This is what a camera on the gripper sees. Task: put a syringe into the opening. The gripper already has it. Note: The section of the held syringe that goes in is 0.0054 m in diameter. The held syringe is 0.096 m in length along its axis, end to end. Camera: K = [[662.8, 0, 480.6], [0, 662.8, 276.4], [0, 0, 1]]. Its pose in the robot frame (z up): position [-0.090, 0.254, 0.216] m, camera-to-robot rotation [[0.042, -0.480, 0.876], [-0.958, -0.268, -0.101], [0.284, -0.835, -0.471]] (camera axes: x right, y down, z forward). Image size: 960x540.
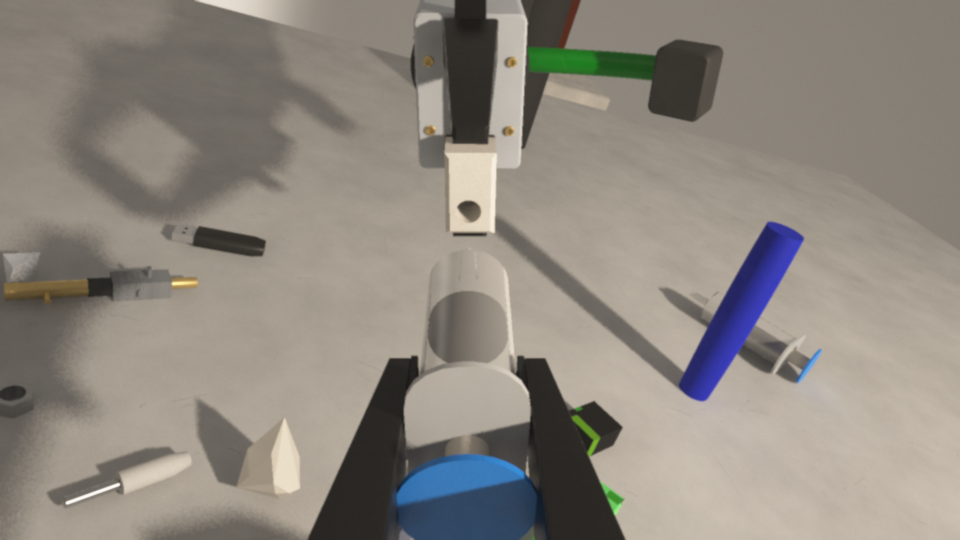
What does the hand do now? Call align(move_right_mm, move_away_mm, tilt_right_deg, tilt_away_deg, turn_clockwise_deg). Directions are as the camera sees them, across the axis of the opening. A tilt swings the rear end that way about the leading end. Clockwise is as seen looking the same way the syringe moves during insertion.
align(0.0, 0.4, 0, 0, 0)

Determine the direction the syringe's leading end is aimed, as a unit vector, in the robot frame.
[1.00, 0.07, 0.06]

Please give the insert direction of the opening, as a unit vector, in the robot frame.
[1.00, 0.07, 0.05]

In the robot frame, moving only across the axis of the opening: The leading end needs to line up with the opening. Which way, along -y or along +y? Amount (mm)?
-y, 0.1 mm

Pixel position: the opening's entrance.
[468, 211]

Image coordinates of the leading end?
[468, 253]

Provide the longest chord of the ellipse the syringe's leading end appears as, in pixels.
14 px

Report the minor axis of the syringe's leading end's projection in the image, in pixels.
12 px

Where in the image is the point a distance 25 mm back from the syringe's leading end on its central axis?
[468, 299]

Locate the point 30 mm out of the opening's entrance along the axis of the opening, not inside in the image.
[468, 255]

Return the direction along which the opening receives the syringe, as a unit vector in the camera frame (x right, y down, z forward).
[-0.01, -0.54, 0.84]

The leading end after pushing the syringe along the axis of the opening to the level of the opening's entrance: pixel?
[468, 210]

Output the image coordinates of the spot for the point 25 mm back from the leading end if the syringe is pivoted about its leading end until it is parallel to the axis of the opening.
[468, 298]
